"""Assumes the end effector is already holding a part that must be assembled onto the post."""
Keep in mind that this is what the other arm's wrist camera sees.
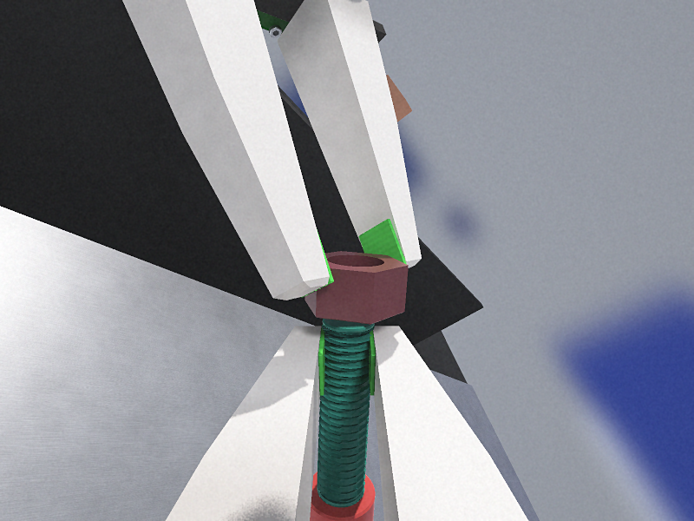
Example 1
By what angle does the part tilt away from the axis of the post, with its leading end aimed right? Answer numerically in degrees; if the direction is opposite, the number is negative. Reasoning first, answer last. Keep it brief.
Leading end at (353, 306)
10 mm back along its center line: (355, 272)
If it were straight, that would be at (354, 272)
The difference has a component of 0.1 px right
At about 3.51 px/mm, that's 0.1 / 3.51 = 0.0 mm
Its back end leans asin(0.0 / 10) = 0° that way
So: 0
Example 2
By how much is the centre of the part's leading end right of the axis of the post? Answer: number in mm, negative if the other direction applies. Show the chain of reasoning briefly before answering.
Leading end at (353, 306), post at (348, 319)
Gap along the axis ≈ 4.5 mm
Pushed straight on, it lands at (352, 321)
Its miss has a component of 4.1 px right
Scale that way ≈ 3.4 px/mm
Offset = 4.1 / 3.4 = 1.2 mm
So: 1.2
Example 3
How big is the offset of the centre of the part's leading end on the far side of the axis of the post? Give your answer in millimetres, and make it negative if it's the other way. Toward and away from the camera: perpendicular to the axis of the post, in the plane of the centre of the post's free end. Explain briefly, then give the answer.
Leading end at (353, 306), post at (348, 319)
Gap along the axis ≈ 4.5 mm
Pushed straight on, it lands at (352, 321)
Its miss has a component of 1.4 px towards the camera
Scale that way ≈ 1.23 px/mm
Offset = 1.4 / 1.23 = 1.1 mm
So: -1.1
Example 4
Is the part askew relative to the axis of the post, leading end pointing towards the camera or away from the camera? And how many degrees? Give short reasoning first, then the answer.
If it were straight, the part would be seen about 71° from end-on
It's seen about 72° from end-on
Its back end leans 72 - 71 = 1° away from the camera, so its leading end points towards the camera
So: Towards, 1°
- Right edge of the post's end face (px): (373, 320)
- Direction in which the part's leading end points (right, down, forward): [-0.05, 0.98, 0.20]
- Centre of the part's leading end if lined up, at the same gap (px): (349, 304)
